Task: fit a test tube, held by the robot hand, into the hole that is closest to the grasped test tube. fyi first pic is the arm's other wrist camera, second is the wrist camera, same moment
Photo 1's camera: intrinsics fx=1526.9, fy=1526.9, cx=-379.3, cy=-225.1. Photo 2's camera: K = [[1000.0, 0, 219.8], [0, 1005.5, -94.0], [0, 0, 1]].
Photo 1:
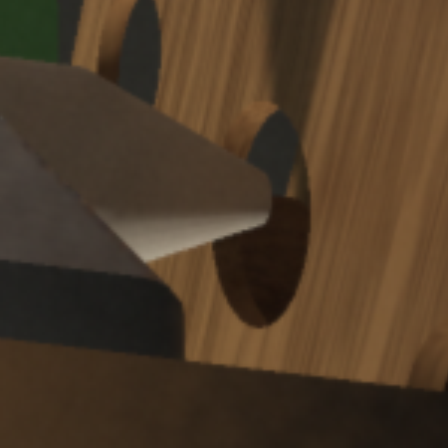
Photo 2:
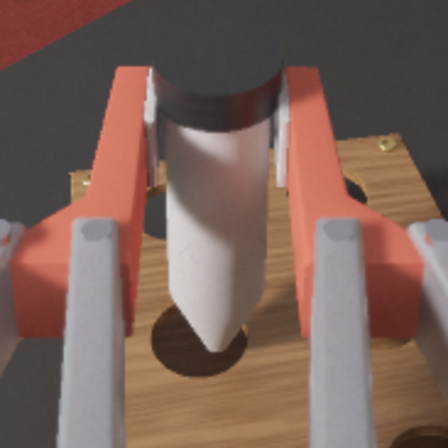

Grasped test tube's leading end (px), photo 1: (259, 197)
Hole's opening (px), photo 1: (257, 212)
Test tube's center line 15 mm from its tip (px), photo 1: (104, 178)
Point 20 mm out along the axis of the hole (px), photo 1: (56, 184)
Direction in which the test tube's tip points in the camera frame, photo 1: [0.99, 0.14, 0.05]
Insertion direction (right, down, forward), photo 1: [0.99, 0.14, 0.01]
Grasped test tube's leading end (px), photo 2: (217, 342)
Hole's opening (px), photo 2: (199, 336)
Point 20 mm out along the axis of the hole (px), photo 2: (198, 267)
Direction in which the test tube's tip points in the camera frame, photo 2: [0.00, 0.89, 0.45]
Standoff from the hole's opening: 2.3 mm
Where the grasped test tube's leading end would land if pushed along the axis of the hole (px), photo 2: (217, 350)
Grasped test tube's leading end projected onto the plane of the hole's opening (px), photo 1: (282, 200)
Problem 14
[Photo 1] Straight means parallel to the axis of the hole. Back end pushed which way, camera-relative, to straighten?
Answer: Away from the camera.
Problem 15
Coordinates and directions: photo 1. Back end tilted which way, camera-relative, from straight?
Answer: Toward the camera.
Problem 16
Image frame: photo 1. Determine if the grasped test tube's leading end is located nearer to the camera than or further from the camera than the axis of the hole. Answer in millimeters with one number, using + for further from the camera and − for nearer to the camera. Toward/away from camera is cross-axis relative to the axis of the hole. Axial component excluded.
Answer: -5.2
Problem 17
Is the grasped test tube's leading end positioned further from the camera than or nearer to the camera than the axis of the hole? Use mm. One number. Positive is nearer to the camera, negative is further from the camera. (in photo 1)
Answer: 5.2
